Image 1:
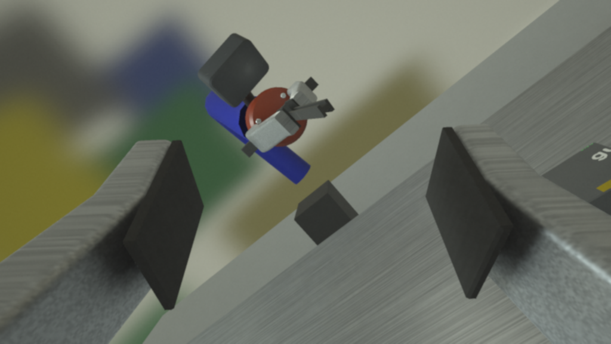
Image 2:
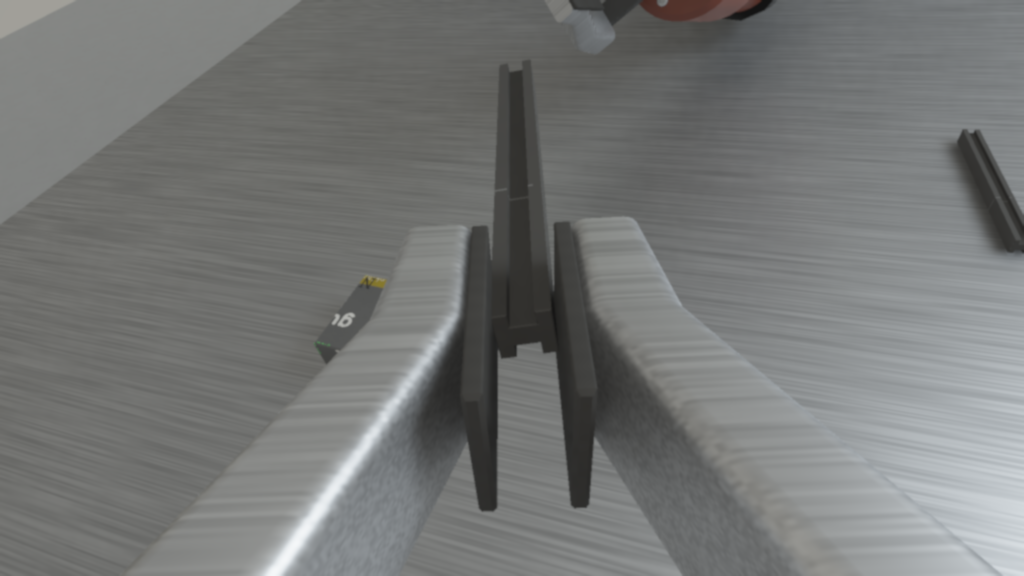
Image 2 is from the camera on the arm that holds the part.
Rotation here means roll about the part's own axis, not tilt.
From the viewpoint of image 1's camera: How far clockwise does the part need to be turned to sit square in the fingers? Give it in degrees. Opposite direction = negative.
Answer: -7.4
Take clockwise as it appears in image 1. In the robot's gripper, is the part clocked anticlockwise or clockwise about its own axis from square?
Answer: Clockwise
